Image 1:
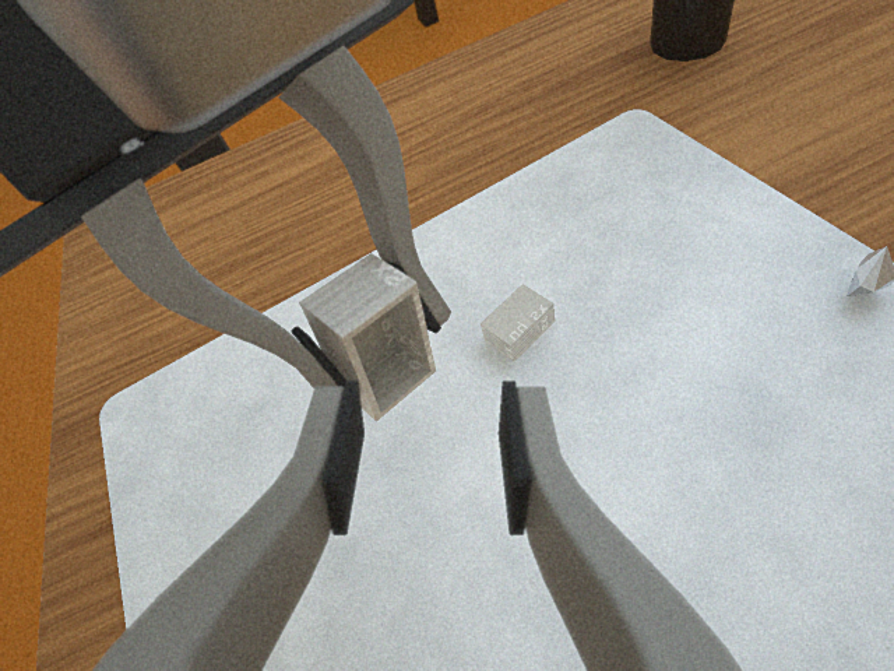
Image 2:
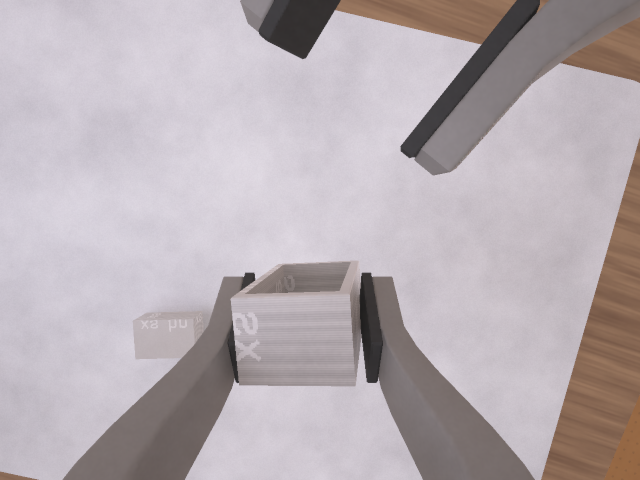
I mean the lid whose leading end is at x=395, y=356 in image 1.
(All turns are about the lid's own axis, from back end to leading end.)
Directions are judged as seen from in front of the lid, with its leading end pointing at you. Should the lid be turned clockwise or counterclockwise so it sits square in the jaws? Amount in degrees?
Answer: Counterclockwise, 9°
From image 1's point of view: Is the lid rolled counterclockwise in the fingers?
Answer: No
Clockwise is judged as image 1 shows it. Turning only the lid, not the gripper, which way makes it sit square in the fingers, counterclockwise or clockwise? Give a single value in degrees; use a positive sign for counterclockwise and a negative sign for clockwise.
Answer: +9
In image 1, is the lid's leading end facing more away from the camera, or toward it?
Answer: Toward
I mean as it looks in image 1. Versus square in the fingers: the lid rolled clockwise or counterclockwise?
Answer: Clockwise
